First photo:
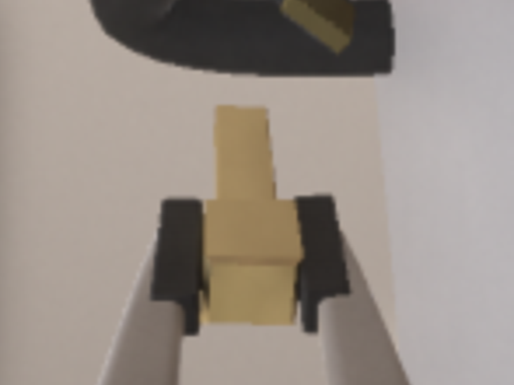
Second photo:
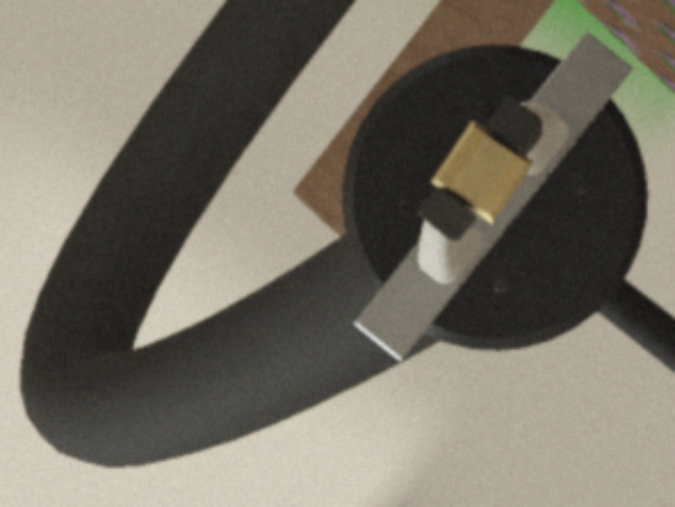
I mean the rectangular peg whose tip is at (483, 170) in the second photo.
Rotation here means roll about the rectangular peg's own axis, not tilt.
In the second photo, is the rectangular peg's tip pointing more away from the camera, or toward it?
toward
